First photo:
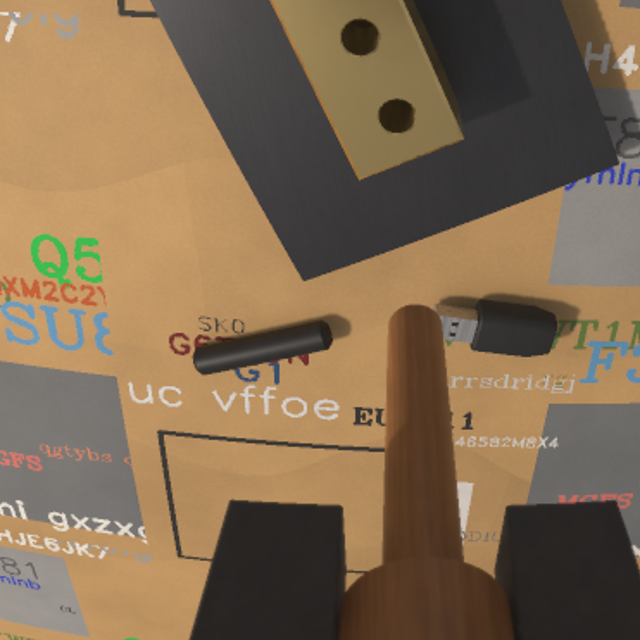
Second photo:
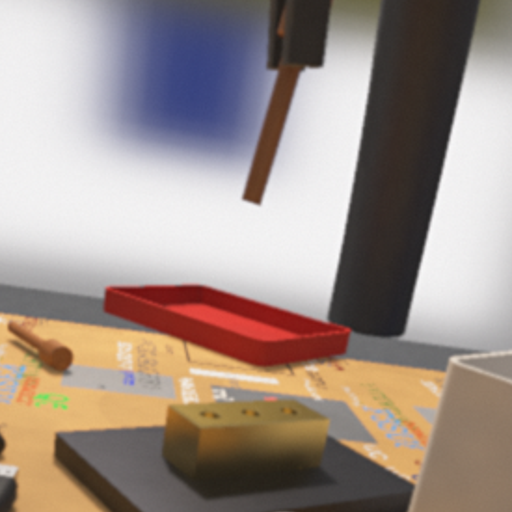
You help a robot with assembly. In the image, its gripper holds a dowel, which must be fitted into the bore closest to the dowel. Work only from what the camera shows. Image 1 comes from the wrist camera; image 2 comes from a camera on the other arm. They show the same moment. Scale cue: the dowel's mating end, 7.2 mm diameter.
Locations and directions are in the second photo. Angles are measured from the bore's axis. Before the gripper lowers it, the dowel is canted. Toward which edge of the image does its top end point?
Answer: Right

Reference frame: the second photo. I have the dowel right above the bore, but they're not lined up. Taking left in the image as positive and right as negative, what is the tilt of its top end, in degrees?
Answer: -8°

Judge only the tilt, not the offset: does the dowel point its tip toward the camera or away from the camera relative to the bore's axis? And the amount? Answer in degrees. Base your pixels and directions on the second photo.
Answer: 2 degrees toward

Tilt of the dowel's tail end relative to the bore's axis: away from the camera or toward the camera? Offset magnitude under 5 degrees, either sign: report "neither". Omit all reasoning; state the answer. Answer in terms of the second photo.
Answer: neither

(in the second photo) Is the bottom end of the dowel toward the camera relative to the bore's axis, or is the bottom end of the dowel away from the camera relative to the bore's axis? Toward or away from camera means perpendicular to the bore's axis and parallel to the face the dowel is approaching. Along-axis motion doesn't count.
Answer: toward
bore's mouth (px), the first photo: [396, 117]
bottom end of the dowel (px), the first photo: [415, 328]
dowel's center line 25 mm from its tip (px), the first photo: [418, 438]
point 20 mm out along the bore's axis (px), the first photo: [396, 158]
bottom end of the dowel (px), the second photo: [250, 203]
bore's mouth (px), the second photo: [210, 414]
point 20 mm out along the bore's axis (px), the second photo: [218, 363]
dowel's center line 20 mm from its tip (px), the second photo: [268, 141]
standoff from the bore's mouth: 77 mm
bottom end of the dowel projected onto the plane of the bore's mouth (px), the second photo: [217, 417]
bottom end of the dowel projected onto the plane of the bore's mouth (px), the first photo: [409, 106]
